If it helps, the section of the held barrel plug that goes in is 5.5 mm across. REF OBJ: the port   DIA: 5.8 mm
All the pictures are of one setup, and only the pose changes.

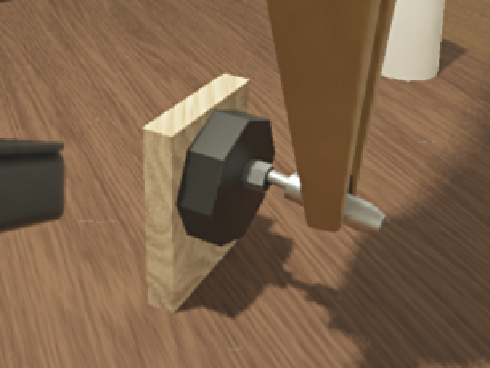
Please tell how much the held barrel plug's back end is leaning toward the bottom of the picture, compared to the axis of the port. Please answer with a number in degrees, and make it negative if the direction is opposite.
6
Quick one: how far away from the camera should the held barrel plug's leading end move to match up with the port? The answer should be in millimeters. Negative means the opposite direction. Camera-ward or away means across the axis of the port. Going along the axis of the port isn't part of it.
1.2
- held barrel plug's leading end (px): [269, 175]
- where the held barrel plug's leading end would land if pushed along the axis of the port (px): [268, 175]
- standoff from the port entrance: 0.4 mm

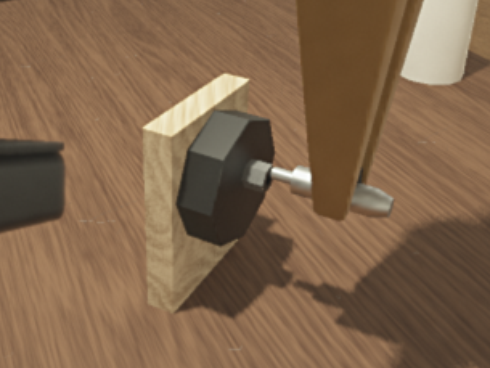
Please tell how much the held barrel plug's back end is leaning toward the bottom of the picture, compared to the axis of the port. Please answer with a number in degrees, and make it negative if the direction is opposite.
0
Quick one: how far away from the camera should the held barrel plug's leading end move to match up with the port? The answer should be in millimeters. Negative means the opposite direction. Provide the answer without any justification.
2.6
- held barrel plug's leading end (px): [272, 172]
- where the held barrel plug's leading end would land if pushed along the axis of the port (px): [268, 171]
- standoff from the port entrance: 1.7 mm

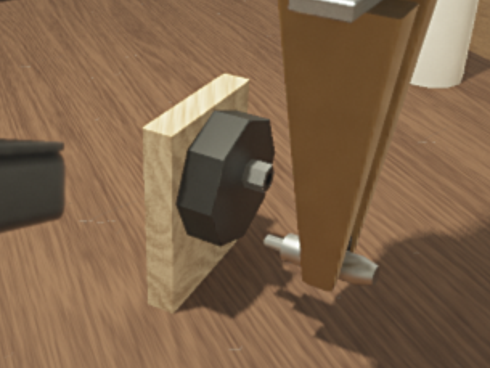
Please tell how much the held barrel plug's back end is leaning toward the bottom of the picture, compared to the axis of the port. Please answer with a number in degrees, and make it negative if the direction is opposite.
-1
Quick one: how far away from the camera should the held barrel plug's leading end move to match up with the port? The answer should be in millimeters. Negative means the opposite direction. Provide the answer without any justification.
-14.8
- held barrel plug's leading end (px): [266, 240]
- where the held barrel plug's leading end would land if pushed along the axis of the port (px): [261, 238]
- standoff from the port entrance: 2.5 mm

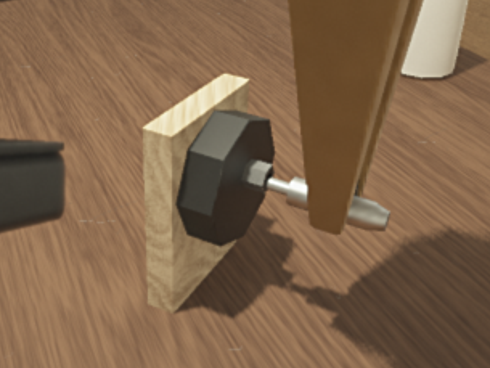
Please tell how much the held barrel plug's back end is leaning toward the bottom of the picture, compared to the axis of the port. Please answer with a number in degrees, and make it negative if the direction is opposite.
1
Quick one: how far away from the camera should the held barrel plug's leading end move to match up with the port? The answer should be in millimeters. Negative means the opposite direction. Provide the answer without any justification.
2.5
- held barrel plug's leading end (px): [268, 183]
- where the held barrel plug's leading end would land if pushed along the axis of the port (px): [265, 182]
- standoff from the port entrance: 1.4 mm

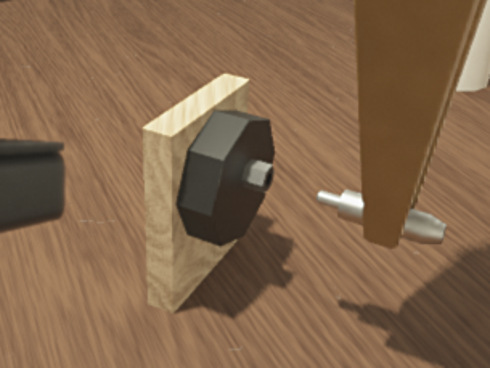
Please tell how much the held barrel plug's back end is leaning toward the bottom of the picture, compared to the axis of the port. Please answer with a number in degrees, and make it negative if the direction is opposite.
0
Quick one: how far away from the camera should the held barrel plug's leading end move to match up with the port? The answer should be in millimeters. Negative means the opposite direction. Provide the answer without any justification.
2.2
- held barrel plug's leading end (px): [318, 196]
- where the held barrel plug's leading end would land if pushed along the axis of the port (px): [266, 180]
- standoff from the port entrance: 24.1 mm

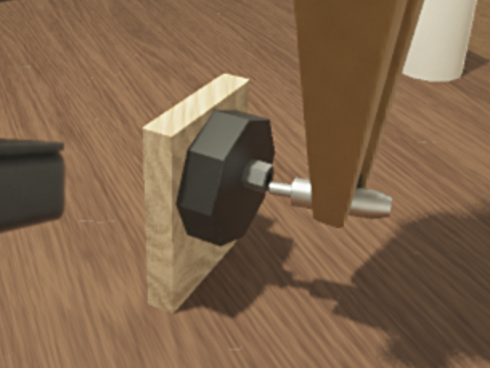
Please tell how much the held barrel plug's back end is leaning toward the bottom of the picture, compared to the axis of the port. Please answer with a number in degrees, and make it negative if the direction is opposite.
-8
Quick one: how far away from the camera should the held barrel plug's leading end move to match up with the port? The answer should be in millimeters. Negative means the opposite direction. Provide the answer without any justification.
-2.4
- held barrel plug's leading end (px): [269, 187]
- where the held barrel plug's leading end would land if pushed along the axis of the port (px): [268, 187]
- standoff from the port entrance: 0.5 mm

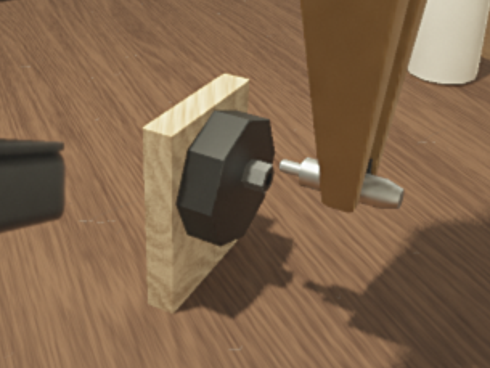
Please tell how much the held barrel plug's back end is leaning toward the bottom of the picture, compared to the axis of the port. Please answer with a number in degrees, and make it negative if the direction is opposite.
-1
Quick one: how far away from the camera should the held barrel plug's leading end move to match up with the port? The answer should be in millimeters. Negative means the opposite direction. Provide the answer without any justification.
4.5
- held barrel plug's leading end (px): [281, 165]
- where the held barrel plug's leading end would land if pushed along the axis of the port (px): [270, 161]
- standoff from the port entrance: 5.2 mm

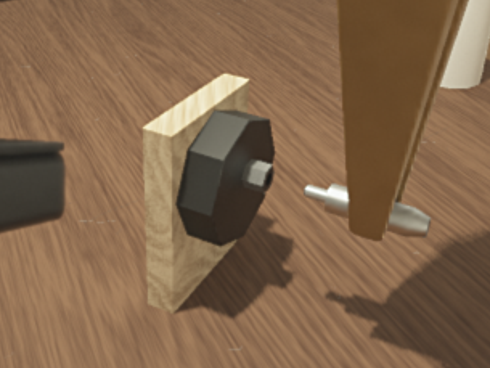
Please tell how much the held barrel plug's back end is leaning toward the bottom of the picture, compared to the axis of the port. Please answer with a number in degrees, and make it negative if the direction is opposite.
0
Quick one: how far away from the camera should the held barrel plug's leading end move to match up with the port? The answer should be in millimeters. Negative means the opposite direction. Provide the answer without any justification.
0.0
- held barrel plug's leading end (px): [305, 190]
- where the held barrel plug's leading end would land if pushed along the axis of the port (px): [268, 179]
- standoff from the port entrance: 17.5 mm
